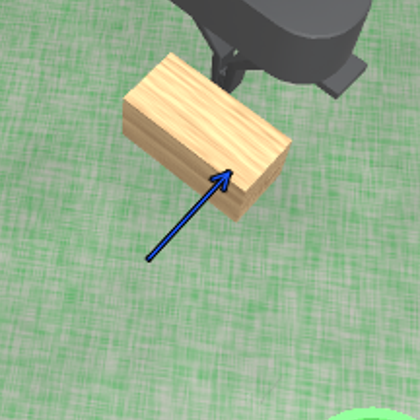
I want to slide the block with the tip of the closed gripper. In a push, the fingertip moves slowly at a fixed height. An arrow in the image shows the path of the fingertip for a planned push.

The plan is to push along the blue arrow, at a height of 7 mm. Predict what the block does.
It slides, and turns counterclockwise by about 25° (seen from above).
